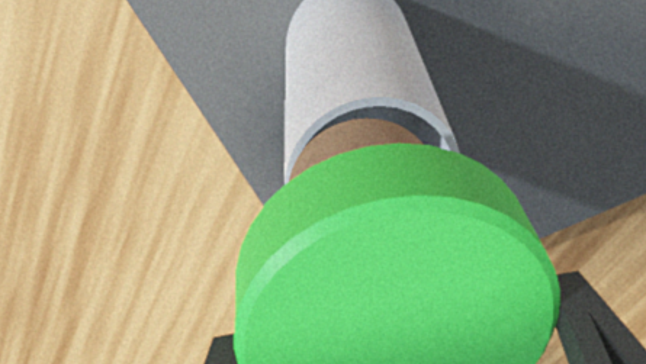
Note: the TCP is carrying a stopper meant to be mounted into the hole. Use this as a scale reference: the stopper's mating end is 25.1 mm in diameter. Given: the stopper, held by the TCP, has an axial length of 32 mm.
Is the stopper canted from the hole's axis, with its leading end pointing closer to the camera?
yes
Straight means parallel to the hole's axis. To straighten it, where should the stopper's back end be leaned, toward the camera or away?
It should be leaned toward the camera.
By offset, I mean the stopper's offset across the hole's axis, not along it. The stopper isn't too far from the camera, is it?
No, it isn't.
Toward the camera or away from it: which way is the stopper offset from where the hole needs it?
Toward
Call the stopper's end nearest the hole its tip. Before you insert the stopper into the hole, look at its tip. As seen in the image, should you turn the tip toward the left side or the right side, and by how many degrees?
The right side, 2 degrees
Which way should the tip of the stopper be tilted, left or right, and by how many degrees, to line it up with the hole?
Right, 2 degrees
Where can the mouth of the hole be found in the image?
(373, 187)
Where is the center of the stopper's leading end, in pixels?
(361, 191)
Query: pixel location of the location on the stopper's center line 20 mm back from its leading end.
(382, 278)
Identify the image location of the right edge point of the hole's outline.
(454, 171)
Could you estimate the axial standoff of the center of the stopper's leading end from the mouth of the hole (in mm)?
9
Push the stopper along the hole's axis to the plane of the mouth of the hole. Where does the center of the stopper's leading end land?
(357, 161)
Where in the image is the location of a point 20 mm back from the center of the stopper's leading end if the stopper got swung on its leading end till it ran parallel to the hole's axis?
(375, 274)
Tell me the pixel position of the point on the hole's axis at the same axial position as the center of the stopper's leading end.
(379, 218)
